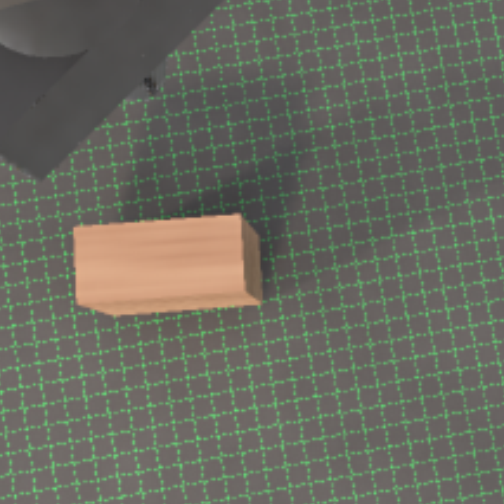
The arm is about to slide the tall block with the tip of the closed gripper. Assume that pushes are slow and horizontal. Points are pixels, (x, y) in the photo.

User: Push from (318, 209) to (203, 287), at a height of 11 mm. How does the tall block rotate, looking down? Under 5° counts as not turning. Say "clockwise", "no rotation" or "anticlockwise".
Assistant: clockwise
